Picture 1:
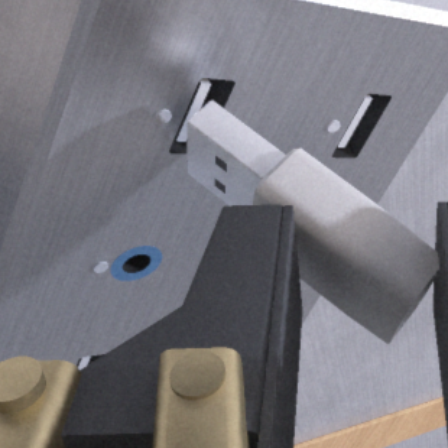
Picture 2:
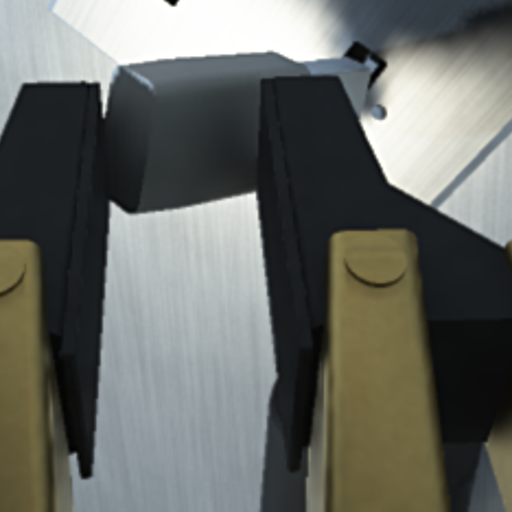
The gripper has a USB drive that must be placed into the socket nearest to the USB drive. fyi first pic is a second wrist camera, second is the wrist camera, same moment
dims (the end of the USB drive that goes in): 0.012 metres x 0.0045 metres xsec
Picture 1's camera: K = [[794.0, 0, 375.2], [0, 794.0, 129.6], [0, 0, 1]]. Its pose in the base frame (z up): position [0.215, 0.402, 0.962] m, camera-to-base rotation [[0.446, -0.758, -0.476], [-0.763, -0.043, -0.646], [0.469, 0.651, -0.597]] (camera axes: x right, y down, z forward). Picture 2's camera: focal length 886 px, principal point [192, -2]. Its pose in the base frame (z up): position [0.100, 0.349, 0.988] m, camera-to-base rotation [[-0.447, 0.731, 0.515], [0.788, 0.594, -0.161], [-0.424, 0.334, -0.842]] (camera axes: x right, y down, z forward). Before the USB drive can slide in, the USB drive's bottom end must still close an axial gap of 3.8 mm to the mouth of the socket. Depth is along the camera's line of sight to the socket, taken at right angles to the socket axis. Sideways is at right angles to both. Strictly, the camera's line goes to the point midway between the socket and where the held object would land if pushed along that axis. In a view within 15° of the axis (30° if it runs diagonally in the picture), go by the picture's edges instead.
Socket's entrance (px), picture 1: [201, 117]
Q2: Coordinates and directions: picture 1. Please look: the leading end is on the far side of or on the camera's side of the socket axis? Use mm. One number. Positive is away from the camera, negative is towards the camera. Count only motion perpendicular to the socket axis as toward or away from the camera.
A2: -1
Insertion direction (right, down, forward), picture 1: [-0.47, -0.65, 0.60]
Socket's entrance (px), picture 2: [345, 86]
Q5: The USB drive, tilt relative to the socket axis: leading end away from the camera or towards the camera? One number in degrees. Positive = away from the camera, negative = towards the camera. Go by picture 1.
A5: -19
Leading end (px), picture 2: [349, 107]
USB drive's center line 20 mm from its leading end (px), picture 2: [228, 124]
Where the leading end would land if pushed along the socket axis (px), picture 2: [357, 94]
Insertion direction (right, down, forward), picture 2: [0.42, -0.33, 0.84]
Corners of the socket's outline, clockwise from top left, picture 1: [200, 77], [236, 80], [202, 154], [167, 153]
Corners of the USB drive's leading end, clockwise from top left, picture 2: [345, 56], [373, 68], [352, 159], [326, 145]
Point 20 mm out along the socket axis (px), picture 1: [260, 230]
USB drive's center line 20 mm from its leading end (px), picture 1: [323, 232]
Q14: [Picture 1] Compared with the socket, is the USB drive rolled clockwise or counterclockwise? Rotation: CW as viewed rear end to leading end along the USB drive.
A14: Counterclockwise
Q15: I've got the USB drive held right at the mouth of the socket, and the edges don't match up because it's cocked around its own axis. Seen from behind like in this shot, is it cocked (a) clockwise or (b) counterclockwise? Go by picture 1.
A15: b
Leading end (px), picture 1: [198, 137]
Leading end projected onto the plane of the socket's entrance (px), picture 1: [188, 117]
